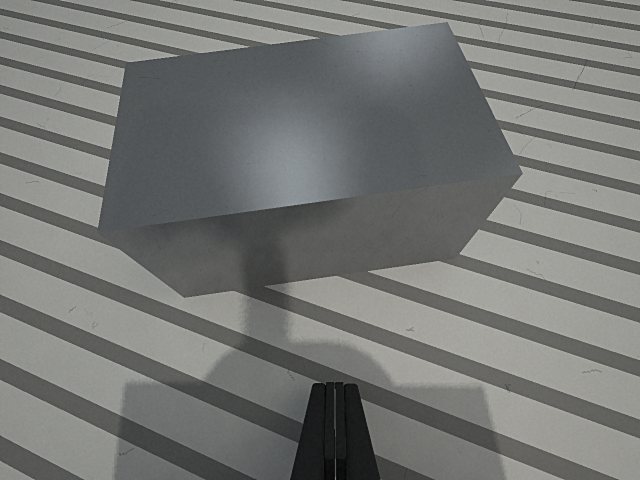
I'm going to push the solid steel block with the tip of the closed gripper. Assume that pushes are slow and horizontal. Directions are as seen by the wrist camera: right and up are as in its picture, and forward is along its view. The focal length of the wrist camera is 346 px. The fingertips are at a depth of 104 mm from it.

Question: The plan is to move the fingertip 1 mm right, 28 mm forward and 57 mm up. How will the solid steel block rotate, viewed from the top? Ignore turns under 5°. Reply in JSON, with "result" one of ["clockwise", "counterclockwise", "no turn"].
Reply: {"result": "counterclockwise"}

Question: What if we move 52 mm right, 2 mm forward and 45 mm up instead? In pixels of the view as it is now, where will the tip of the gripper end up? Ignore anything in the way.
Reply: [504, 246]
